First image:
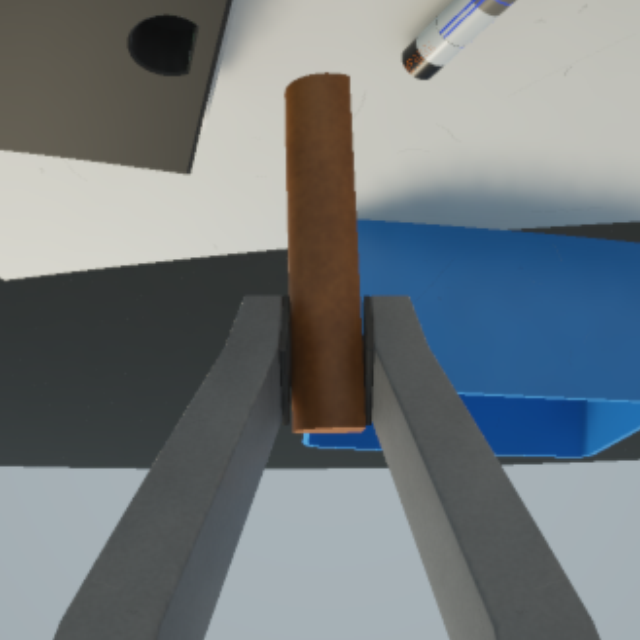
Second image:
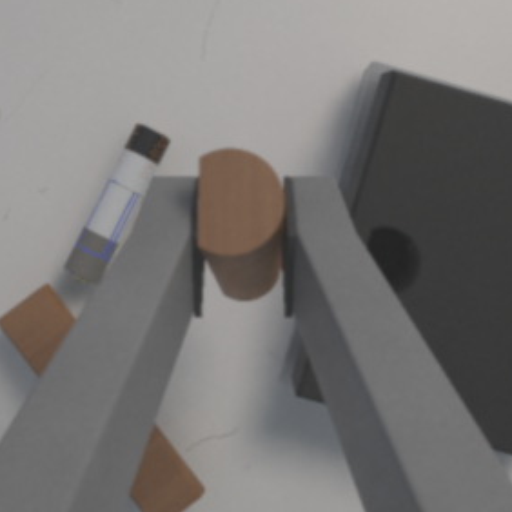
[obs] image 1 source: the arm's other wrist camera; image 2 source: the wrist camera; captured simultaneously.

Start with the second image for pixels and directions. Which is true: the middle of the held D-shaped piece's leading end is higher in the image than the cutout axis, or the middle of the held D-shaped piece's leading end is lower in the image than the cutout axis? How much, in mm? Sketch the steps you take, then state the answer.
Tip at (244, 265), cutout at (383, 263)
Gap along the axis ≈ 13.5 mm
Pushed straight in, it lands at (244, 256)
Its miss has a component of 7.2 px toward the top of the picture
Scale that way ≈ 4.03 px/mm
Offset = 7.2 / 4.03 = 1.8 mm
=> higher, 1.8 mm

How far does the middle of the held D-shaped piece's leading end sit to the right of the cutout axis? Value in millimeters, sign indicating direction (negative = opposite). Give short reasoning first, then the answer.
Tip at (244, 265), cutout at (383, 263)
Gap along the axis ≈ 13.5 mm
Pushed straight in, it lands at (244, 256)
Its miss has a component of 138.9 px to the left
Scale that way ≈ 4.08 px/mm
Offset = 138.9 / 4.08 = 34.0 mm
=> -34.0

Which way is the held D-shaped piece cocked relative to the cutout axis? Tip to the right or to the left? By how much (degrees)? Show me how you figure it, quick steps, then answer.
Tip at (244, 265)
50 mm back along its center line: (234, 224)
If it were straight, that would be at (245, 311)
The difference has a component of 10.0 px to the left
At about 5.71 px/mm, that's 10.0 / 5.71 = 1.8 mm
Its tail end leans asin(1.8 / 50) = 2° that way, so its tip points to the right
=> right, 2°

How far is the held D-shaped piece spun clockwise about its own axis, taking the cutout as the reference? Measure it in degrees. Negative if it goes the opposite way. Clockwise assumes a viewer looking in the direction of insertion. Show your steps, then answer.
Across its tip, its midline runs from (215, 265) to (273, 265)
Matched to the cutout, that would run from (217, 257) to (272, 272)
So it's rolled about 16° anticlockwise
=> -16

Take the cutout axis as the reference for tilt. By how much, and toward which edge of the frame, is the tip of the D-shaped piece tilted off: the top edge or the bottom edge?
17° toward the bottom edge

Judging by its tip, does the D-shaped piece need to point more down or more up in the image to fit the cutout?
up
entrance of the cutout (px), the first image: (168, 46)
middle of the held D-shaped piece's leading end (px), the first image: (325, 91)
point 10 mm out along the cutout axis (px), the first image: (163, 78)
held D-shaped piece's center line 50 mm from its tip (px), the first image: (334, 329)
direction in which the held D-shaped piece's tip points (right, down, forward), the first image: [-0.04, -0.99, 0.15]
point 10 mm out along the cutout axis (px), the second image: (389, 270)
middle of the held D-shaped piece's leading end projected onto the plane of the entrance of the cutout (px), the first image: (325, 48)
